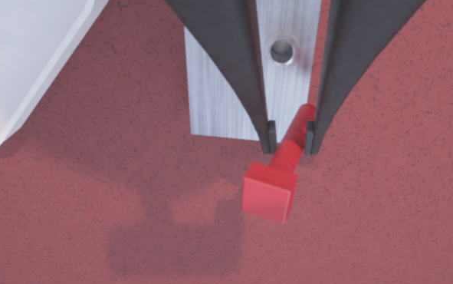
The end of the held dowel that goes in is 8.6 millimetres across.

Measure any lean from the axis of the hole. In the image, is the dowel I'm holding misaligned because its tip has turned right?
Yes
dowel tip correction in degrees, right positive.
-15
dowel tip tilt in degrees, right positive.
15
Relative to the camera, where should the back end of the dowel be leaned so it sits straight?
Toward the camera
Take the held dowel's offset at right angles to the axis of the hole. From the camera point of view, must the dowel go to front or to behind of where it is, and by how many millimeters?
To front, 18 mm
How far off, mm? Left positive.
-12 mm
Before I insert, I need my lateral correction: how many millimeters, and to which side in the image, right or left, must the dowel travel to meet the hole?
12 mm, left
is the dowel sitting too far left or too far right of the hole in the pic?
too far right
